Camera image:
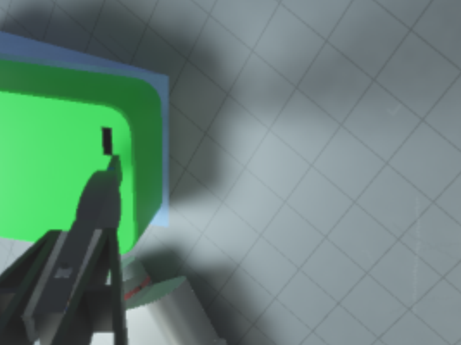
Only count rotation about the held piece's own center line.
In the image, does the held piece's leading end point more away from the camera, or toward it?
away

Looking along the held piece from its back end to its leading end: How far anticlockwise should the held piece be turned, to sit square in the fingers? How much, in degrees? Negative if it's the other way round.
0.0
